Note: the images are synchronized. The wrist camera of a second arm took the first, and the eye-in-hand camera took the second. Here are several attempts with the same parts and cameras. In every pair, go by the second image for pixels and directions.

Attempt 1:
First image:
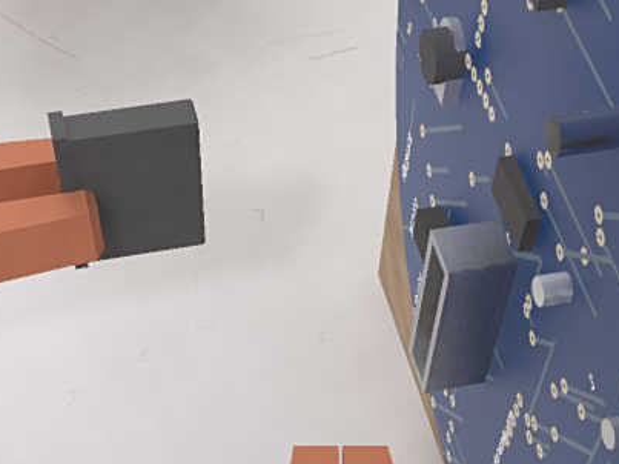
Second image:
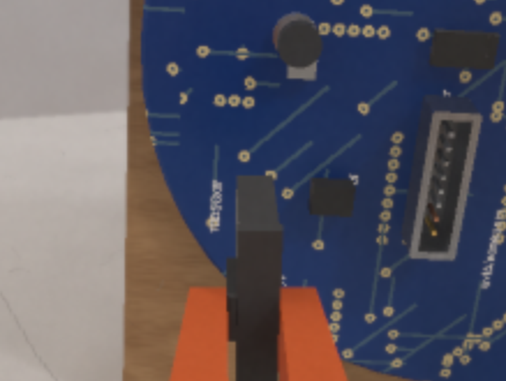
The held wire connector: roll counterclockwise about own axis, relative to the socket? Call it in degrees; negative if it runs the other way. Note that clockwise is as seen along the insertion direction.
+3
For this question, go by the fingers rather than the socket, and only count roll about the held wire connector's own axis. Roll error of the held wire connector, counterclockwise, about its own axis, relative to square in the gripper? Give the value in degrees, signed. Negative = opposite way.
0
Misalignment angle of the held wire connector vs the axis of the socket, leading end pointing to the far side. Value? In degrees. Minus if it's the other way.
0
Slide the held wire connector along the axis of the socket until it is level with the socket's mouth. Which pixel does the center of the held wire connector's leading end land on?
(248, 184)
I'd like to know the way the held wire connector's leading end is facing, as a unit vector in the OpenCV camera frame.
[0.00, -0.48, 0.88]

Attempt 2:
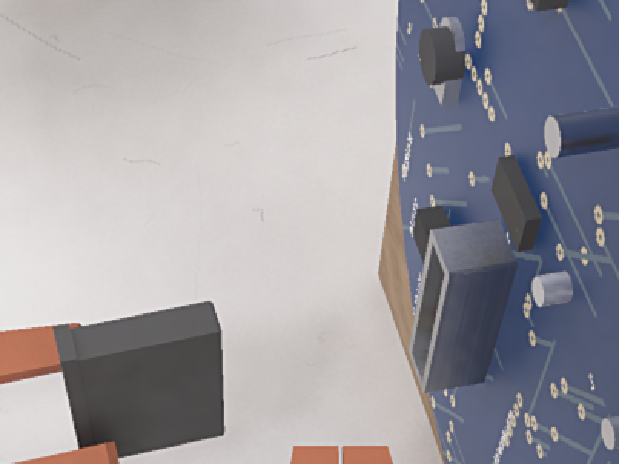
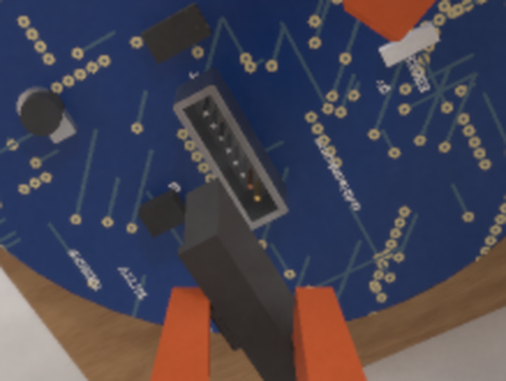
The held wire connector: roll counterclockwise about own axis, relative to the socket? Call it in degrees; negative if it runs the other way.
+1
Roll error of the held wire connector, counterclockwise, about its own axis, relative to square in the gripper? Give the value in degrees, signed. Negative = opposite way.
+30
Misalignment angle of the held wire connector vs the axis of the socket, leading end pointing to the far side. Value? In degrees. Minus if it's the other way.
+1
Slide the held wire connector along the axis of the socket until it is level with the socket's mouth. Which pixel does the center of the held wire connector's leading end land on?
(246, 167)
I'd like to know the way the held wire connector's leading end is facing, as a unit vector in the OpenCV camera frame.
[0.00, -0.50, 0.87]

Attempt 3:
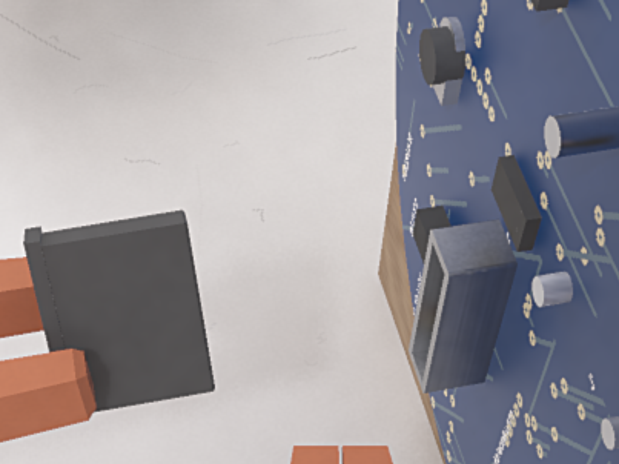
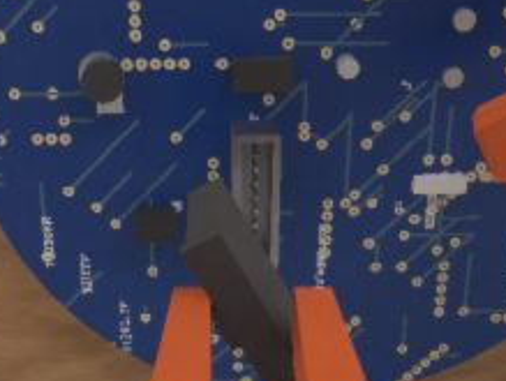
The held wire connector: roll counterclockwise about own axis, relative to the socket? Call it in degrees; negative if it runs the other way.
+29
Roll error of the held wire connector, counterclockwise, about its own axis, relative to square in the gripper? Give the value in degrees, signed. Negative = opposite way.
+29
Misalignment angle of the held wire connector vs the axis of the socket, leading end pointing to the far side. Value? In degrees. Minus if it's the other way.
-3
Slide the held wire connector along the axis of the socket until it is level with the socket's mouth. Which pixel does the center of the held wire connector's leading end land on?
(232, 178)
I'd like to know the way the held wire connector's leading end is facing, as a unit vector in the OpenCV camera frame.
[0.00, -0.50, 0.87]
